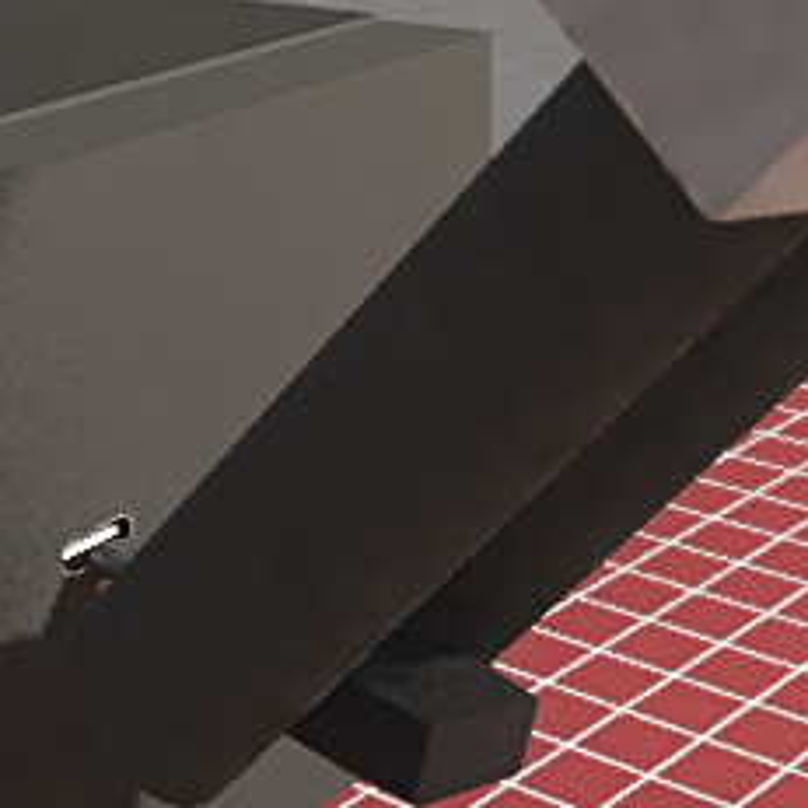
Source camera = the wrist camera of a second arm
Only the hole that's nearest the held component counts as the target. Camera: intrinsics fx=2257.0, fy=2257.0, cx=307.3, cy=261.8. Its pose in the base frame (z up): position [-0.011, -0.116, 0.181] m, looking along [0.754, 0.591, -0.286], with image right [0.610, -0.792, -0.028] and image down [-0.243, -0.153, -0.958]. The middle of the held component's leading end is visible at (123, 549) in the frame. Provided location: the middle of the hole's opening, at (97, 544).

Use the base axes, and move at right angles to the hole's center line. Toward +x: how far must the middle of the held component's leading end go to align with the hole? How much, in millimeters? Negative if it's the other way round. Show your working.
Move toward the bottom of the picture ≈ 0.3 mm, along [-0.52, 0.00, -0.86]
Move away from the viewer ≈ -1.9 mm, along [0.86, 0.00, -0.52]
x: 0.3 × -0.52 + -1.9 × 0.86 = -1.8 mm
So: -1.8
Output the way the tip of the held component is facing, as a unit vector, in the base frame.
[0.09, 0.99, 0.14]
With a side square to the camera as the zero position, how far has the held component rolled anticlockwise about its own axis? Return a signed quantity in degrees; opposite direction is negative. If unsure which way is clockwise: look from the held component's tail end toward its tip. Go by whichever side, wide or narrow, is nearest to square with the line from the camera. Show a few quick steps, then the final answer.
Across its tip, its midline runs from (120, 562) to (126, 535)
Square to the camera, that would run from (116, 562) to (131, 536)
So it's rolled about 26° anticlockwise
So: 26
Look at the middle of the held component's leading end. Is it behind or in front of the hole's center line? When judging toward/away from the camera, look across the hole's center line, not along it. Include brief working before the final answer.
Tip at (123, 549), hole at (97, 544)
Gap along the axis ≈ 1.4 mm
Pushed straight in, it lands at (112, 545)
Its miss has a component of 14.1 px away from the viewer
Scale that way ≈ 7.46 px/mm
Offset = 14.1 / 7.46 = 1.9 mm
So: behind
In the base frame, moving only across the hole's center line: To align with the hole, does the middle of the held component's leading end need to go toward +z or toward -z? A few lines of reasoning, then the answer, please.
Move toward the bottom of the picture ≈ 0.3 mm, along [-0.52, 0.00, -0.86]
Move away from the viewer ≈ -1.9 mm, along [0.86, 0.00, -0.52]
z: 0.3 × -0.86 + -1.9 × -0.52 = 0.7 mm
So: +z
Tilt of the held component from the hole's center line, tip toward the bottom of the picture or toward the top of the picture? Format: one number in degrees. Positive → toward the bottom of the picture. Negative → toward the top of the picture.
-10
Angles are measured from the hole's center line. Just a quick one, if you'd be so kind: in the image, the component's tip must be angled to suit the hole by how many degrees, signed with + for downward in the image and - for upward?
+10°
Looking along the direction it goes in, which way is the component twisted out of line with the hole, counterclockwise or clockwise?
It's twisted 13° clockwise out of line.
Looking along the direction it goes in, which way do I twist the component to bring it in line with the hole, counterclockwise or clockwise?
Twist it 13° counterclockwise.
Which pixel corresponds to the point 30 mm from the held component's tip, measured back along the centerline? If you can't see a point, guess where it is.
(388, 699)
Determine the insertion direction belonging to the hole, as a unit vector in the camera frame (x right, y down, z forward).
[-0.79, -0.15, 0.59]
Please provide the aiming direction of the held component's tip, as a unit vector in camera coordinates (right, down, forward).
[-0.73, -0.31, 0.61]
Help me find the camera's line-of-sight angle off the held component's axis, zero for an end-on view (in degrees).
52 degrees
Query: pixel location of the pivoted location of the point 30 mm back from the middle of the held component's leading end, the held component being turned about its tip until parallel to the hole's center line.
(411, 637)
